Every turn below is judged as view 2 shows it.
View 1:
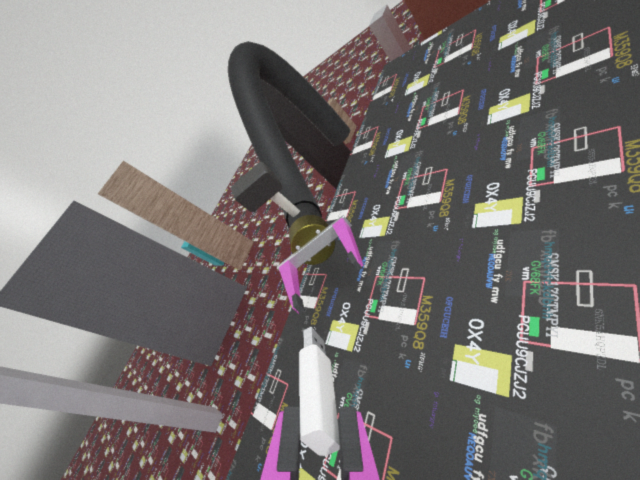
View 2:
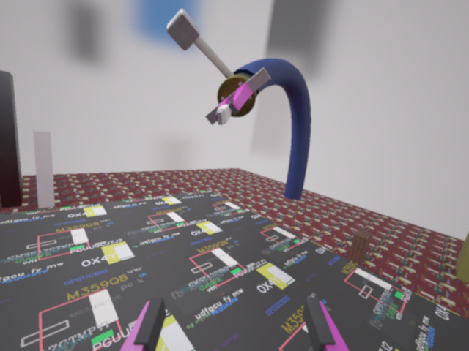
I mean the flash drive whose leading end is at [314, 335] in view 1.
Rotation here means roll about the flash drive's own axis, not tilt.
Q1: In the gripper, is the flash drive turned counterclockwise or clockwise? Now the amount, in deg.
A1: 31° clockwise

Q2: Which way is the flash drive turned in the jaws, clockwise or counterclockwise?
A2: Clockwise
